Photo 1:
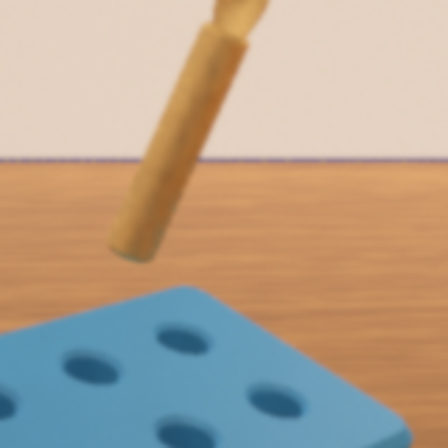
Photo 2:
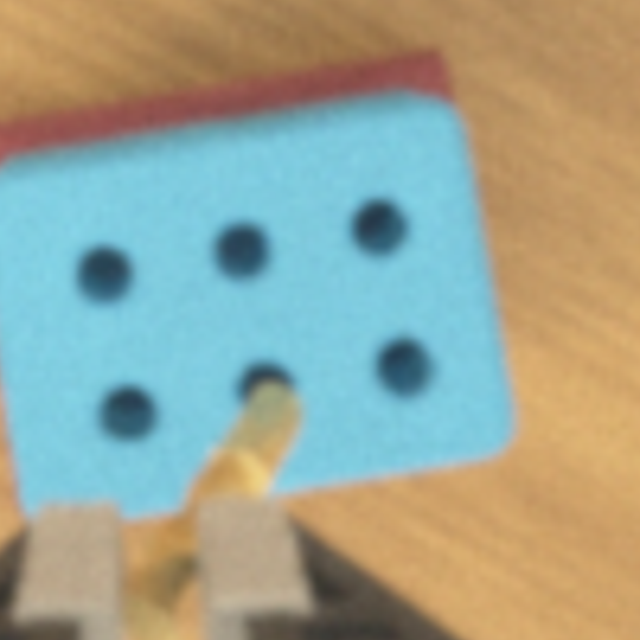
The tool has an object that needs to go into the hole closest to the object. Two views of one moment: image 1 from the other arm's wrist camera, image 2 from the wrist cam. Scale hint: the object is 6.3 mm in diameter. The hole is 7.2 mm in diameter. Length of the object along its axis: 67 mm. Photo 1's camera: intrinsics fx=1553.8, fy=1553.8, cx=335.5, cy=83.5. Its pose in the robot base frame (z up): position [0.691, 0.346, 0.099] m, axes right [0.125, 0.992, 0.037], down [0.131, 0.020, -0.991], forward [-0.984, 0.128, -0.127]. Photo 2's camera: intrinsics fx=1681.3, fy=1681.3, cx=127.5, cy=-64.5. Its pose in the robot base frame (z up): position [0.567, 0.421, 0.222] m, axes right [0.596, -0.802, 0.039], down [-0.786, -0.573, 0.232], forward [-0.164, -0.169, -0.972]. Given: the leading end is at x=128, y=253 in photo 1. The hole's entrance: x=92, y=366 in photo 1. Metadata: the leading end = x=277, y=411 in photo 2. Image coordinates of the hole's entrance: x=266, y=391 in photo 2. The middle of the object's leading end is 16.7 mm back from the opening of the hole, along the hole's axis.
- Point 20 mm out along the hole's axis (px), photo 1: x=127, y=224
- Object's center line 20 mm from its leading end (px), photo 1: x=193, y=106
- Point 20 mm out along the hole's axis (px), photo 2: x=280, y=431
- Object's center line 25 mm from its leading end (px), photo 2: x=240, y=470
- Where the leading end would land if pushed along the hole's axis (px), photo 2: x=266, y=379
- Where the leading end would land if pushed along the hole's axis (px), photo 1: x=98, y=372
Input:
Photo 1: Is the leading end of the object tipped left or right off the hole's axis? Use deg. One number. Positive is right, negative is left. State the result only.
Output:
-10
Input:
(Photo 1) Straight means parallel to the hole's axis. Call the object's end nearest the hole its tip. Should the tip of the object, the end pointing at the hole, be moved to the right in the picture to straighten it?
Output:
Yes
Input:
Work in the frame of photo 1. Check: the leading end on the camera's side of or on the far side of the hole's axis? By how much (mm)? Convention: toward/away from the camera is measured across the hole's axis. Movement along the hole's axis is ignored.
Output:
1.0 mm to the camera's side
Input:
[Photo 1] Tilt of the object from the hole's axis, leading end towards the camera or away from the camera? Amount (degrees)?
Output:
8° towards
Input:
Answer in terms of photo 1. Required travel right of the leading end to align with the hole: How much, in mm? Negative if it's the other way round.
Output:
-0.9
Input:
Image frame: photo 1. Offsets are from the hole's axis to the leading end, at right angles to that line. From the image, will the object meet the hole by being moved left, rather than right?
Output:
Yes
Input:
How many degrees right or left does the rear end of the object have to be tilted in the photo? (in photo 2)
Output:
13° right.
